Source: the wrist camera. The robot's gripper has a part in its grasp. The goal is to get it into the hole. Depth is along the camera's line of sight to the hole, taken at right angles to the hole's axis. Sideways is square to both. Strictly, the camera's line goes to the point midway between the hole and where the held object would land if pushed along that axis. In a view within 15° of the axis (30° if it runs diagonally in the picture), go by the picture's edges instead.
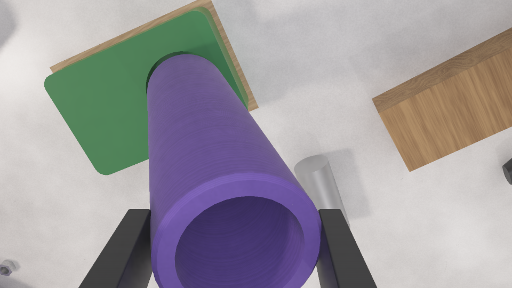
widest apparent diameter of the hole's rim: 80 px
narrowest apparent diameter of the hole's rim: 75 px
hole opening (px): (185, 90)
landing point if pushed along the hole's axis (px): (188, 90)
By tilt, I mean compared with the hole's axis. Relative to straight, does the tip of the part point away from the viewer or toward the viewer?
away
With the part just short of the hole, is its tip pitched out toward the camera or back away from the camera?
Back away from the camera
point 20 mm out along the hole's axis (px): (179, 102)
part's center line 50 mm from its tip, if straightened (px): (168, 128)
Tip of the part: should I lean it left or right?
Right.
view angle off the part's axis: 16°
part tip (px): (187, 93)
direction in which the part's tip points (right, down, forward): [-0.23, -0.37, 0.90]
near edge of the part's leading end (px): (205, 58)
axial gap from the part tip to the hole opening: 4.6 mm
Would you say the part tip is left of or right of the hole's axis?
right
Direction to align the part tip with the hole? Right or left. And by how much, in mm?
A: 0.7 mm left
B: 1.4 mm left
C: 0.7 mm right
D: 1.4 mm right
B
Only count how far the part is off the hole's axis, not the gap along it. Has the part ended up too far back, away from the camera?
No
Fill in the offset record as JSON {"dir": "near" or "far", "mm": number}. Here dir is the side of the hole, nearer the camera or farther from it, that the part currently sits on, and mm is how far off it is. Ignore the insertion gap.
{"dir": "near", "mm": 0.9}
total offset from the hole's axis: 1.7 mm
